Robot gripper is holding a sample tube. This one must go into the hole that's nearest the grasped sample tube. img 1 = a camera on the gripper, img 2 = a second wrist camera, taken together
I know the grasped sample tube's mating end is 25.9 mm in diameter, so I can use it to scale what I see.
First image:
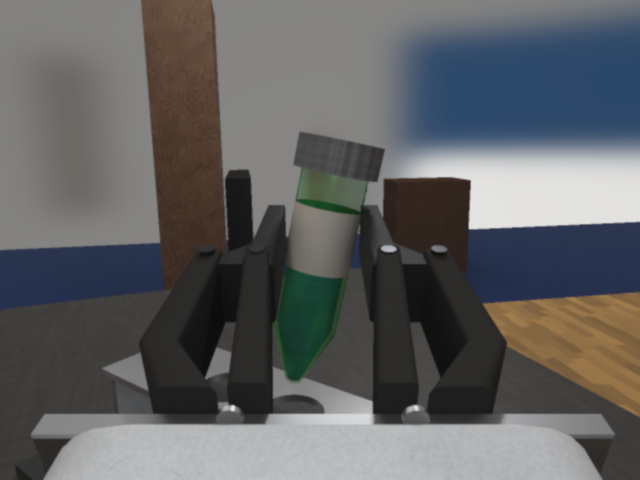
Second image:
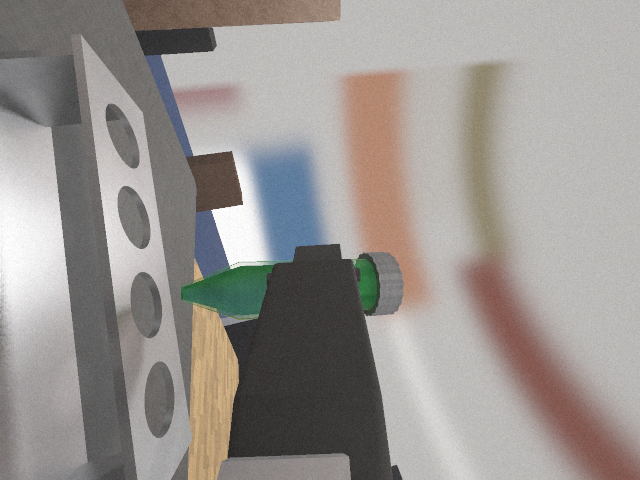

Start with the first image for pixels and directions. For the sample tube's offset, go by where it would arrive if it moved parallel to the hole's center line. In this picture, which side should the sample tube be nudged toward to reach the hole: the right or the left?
It should be nudged toward the left.

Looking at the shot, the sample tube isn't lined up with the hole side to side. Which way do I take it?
Left

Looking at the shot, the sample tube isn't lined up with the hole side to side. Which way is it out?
Right

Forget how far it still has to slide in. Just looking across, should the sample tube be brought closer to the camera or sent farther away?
closer

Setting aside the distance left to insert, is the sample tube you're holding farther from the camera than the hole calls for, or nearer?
Farther

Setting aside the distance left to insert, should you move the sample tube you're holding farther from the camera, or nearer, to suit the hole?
Nearer

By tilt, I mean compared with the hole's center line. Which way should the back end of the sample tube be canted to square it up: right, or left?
It should be canted left.

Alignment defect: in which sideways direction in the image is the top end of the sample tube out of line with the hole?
Right
